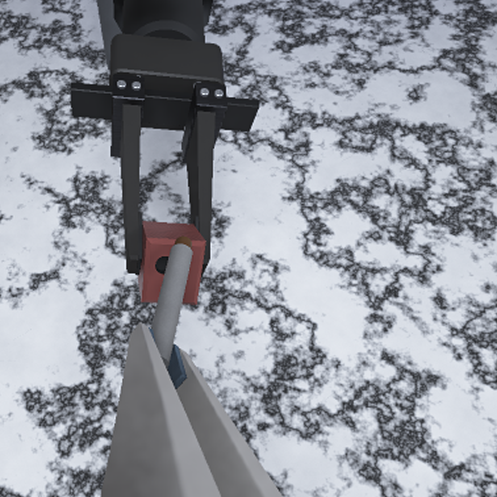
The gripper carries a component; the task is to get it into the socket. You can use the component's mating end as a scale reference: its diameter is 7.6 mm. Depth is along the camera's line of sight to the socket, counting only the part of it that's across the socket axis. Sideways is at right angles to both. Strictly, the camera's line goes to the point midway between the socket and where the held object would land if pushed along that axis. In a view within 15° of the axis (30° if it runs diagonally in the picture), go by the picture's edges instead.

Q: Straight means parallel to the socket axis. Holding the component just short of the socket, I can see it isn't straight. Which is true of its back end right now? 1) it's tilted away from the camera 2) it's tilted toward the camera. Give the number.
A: 1
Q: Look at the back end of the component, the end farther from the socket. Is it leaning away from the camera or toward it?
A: Away
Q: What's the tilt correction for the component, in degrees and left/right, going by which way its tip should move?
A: 26° left
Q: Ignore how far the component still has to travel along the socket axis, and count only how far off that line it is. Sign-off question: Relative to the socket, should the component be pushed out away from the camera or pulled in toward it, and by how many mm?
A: Out away from the camera, 6.4 mm
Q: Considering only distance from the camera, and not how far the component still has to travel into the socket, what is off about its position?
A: It is too close to the camera
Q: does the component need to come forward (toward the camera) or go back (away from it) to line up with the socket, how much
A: back, 6.4 mm
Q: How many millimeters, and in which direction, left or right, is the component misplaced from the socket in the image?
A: 11.8 mm, right
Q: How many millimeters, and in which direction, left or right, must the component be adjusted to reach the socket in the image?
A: 11.8 mm, left
